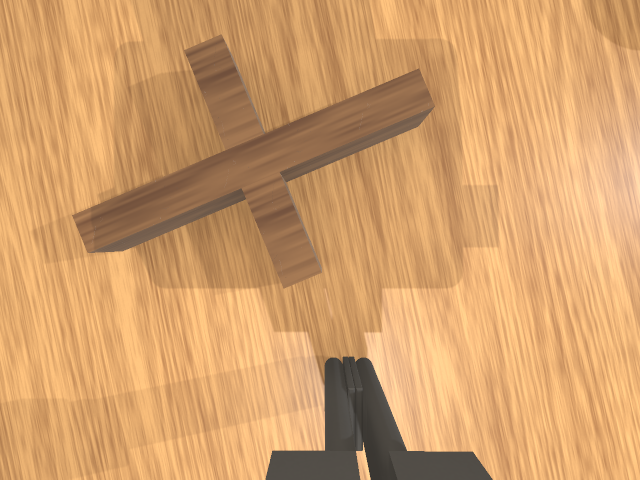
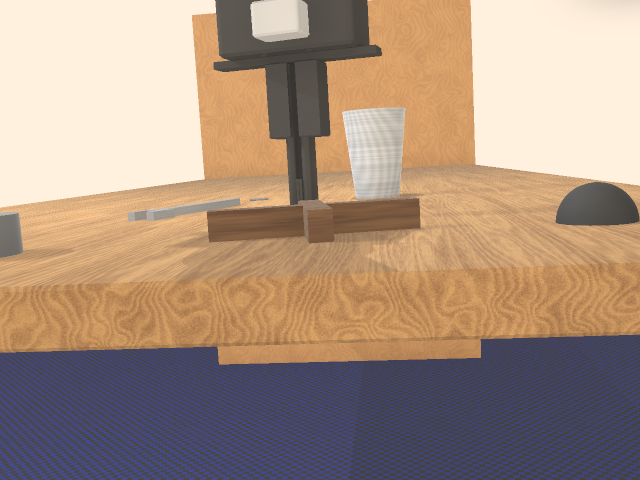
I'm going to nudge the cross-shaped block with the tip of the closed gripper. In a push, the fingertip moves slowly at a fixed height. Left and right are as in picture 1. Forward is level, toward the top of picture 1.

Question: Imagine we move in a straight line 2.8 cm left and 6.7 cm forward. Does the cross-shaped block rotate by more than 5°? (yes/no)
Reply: no
